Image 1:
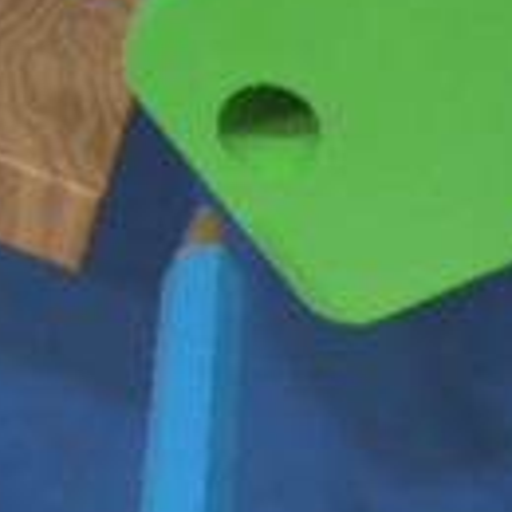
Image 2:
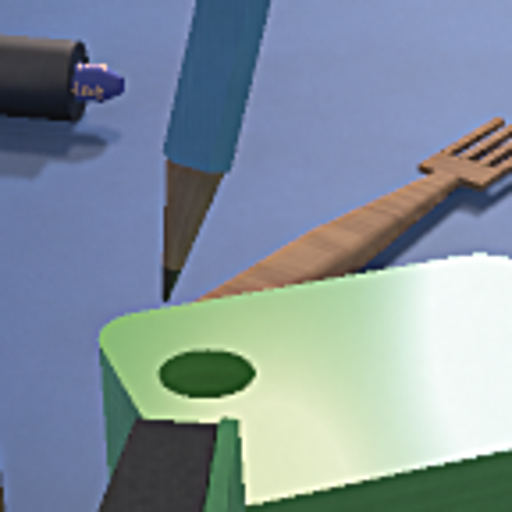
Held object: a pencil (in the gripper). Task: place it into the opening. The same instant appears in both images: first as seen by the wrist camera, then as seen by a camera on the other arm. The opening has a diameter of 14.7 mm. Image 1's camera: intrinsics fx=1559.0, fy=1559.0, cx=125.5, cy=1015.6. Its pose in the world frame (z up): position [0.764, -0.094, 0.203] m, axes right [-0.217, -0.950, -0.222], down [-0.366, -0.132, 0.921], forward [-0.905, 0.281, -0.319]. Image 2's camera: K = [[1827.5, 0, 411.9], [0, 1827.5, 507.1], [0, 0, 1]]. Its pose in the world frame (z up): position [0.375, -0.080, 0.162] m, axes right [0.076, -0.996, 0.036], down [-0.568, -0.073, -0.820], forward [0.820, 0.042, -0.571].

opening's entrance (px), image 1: (268, 132)
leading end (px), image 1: (208, 198)
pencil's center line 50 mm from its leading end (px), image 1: (193, 409)
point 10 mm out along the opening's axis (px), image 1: (254, 186)
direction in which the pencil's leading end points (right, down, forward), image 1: [0.07, -0.80, 0.59]
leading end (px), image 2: (164, 300)
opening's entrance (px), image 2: (207, 373)
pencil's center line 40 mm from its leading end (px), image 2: (226, 33)
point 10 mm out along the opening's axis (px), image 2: (205, 315)
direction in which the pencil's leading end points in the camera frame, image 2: [-0.26, 0.90, 0.34]
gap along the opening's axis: 12.0 mm
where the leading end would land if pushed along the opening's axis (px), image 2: (167, 370)
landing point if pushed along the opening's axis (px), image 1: (226, 133)
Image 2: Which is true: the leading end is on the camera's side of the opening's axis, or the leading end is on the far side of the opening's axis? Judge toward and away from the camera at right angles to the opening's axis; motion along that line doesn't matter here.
far side
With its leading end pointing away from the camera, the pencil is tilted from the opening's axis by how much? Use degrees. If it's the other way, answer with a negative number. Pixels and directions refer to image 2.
-13
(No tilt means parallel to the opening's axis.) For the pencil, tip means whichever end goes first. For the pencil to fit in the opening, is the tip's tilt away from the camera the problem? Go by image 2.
No
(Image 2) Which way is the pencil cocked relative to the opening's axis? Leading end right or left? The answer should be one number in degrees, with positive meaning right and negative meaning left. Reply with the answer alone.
-15
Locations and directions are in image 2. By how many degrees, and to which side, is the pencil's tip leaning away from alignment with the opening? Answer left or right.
15 degrees, left
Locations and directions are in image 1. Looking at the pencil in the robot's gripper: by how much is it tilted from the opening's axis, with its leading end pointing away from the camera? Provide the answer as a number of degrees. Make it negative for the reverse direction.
18
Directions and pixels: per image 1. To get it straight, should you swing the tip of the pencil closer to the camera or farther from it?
closer
